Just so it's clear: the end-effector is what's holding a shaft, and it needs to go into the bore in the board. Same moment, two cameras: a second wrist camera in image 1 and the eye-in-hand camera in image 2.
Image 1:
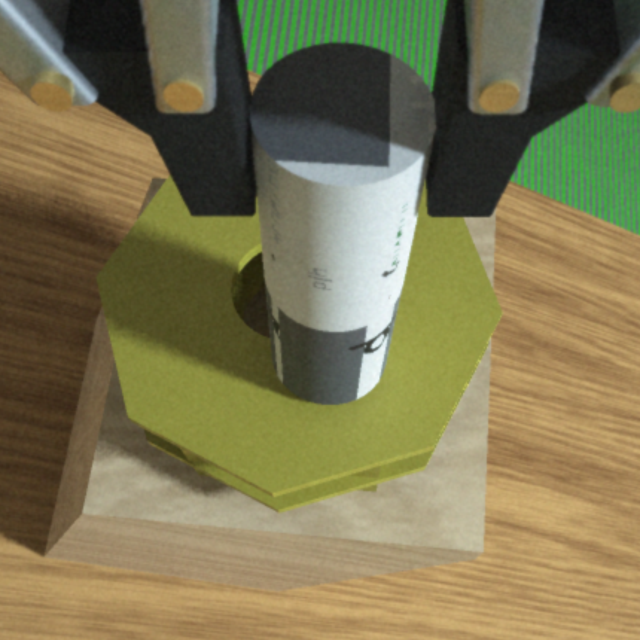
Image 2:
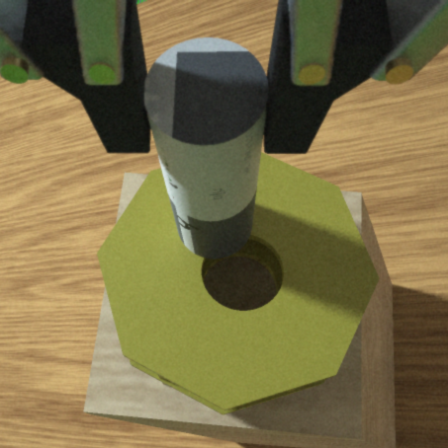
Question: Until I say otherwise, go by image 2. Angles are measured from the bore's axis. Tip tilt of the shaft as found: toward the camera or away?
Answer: As found, the tip is tilted 4° away from the camera.

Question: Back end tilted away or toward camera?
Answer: toward

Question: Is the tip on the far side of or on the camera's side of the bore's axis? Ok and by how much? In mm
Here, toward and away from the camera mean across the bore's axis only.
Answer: far side, 16.2 mm

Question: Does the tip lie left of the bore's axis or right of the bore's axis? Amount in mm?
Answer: left, 11.1 mm

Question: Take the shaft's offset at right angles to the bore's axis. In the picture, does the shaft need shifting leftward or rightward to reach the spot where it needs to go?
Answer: It needs shifting rightward.

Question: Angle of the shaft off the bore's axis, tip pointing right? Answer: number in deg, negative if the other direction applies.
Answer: 2

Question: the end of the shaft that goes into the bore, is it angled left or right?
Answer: right

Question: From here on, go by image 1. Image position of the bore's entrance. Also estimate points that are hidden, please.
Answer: (290, 287)

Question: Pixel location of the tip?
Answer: (329, 352)

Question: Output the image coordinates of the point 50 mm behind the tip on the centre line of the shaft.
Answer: (338, 207)

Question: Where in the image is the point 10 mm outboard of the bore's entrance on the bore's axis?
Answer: (287, 264)

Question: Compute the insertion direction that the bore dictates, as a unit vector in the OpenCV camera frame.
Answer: [0.00, 0.31, 0.95]

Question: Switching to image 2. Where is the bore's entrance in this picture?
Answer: (242, 271)

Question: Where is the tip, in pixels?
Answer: (214, 223)

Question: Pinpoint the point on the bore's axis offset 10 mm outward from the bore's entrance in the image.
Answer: (244, 259)

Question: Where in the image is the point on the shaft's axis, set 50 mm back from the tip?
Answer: (209, 143)

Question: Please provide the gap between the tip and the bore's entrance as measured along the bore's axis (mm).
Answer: 1.2 mm

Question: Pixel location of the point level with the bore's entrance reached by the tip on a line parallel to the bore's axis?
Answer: (214, 224)

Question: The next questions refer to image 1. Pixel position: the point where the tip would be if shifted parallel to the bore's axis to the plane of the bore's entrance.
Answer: (329, 354)
